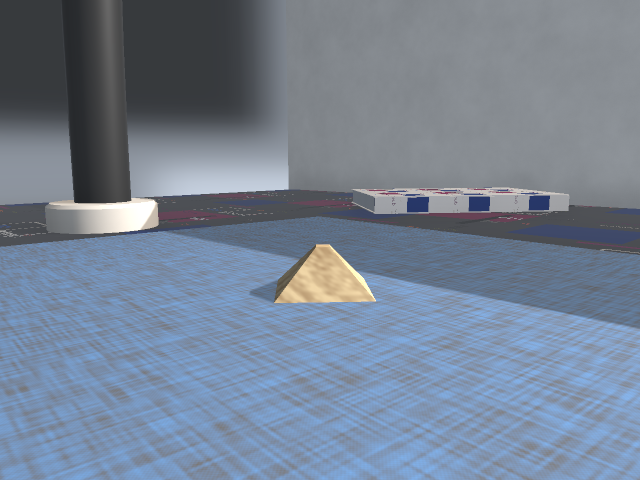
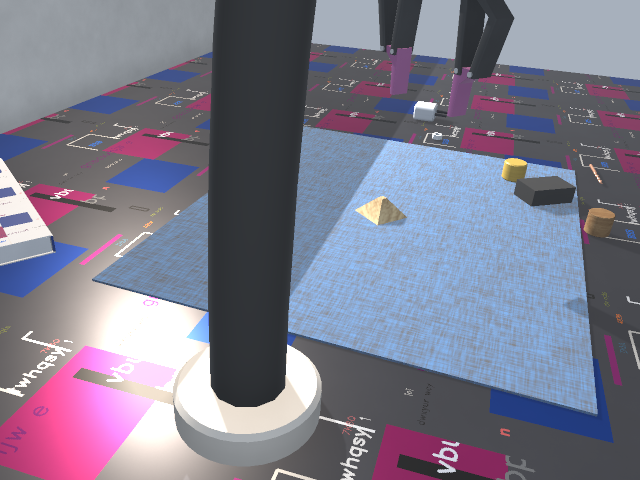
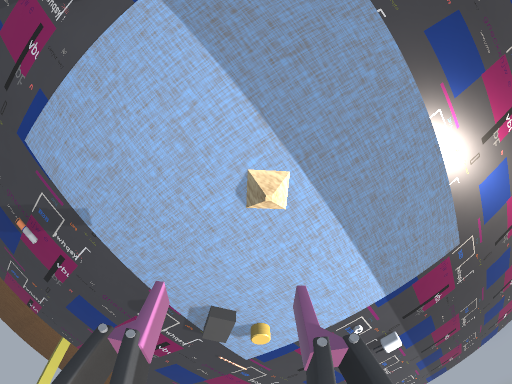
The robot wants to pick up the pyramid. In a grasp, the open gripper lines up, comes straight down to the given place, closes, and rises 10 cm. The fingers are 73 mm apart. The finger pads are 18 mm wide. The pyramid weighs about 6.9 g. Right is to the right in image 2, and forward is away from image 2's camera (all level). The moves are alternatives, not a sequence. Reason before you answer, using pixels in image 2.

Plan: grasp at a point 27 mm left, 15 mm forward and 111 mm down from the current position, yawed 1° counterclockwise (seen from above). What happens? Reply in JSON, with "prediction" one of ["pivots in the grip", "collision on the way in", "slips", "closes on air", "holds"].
Open fingertips: [360, 190] and [405, 217]
Their height above the table: 12 mm
Way in: clear.
The fingers overlap it by 7 mm from their tips.
They meet a corner or a slope.
That's too steep for friction to hold.
Answer: {"prediction": "slips"}

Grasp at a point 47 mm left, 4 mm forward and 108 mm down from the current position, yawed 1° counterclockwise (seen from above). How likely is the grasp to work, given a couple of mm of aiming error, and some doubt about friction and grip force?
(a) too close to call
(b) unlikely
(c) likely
Open fingertips: [343, 191] and [388, 218]
Their height above the table: 15 mm
Way in: clear.
Between the pads: nothing. They close 7 mm to the side of it.
Answer: b
